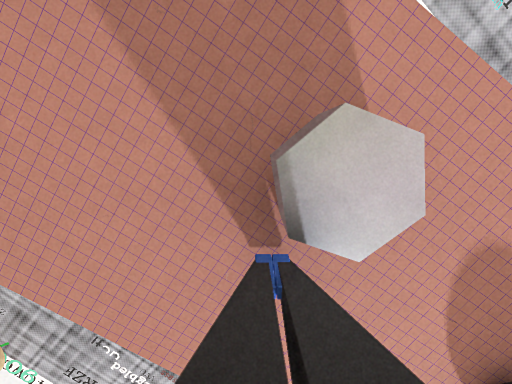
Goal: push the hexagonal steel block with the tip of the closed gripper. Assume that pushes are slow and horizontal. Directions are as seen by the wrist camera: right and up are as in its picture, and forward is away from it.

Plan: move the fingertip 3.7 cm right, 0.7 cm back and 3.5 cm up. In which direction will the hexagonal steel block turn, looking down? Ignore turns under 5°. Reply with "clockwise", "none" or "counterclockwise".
counterclockwise

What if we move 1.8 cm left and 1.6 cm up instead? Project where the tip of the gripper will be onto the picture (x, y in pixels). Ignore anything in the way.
(241, 232)

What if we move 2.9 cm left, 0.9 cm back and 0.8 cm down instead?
(221, 277)
